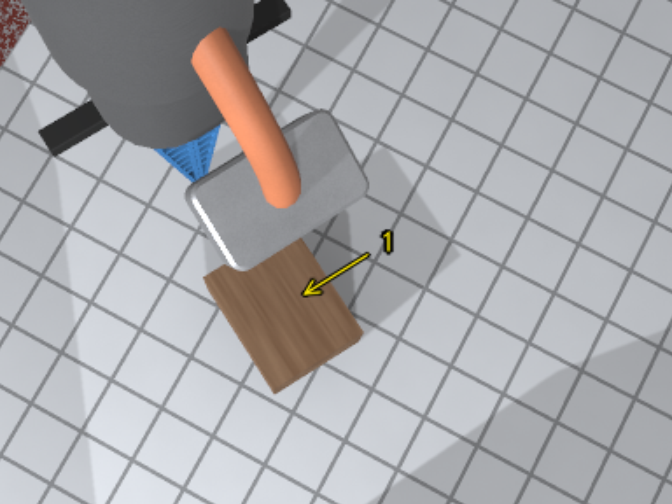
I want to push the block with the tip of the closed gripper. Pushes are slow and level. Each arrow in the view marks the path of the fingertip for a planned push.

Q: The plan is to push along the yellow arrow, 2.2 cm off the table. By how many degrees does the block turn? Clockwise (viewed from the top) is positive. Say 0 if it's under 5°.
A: 0
